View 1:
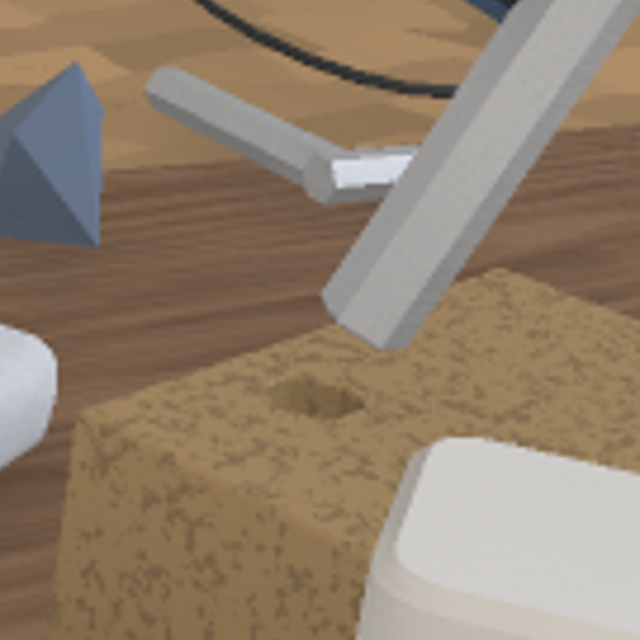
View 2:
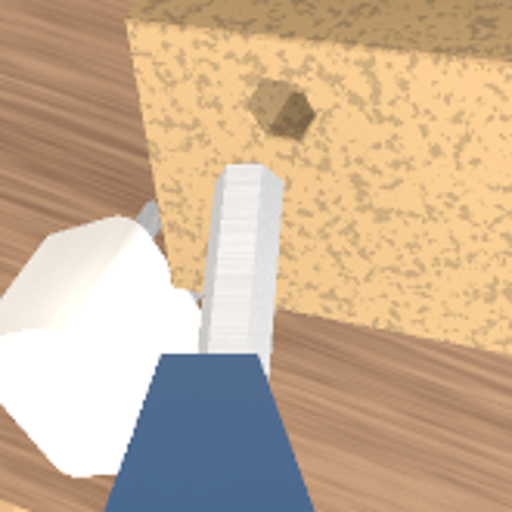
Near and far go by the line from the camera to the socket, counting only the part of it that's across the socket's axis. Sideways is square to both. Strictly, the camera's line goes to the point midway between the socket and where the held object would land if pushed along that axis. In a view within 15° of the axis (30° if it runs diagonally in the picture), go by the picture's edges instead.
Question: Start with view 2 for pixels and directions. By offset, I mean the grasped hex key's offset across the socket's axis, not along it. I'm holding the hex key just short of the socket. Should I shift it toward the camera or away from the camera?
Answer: I should shift it toward the camera.
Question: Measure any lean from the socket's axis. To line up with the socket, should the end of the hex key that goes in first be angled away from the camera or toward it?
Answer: away
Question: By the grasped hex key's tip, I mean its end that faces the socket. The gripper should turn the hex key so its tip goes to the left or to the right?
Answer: So the tip goes to the right.
